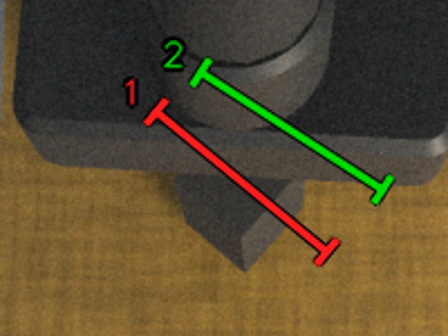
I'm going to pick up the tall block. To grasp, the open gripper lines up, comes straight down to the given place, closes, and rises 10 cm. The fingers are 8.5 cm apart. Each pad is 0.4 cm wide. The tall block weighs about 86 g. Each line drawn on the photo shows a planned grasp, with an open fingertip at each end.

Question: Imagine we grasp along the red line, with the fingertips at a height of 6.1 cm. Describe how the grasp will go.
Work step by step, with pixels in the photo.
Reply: Open fingertips: [156, 111] and [326, 251]
Way in: clear.
The fingers overlap it by 1.6 cm from their tips.
Width at the pads: 3.2 cm
Once gripped, the pads press on it head-on.
Weight: about 86 g
Center of mass: [242, 195], 0.1 cm horizontally from the middle of where it's gripped
The pads can hold that.
Answer: It's held firmly, and lifts cleanly.
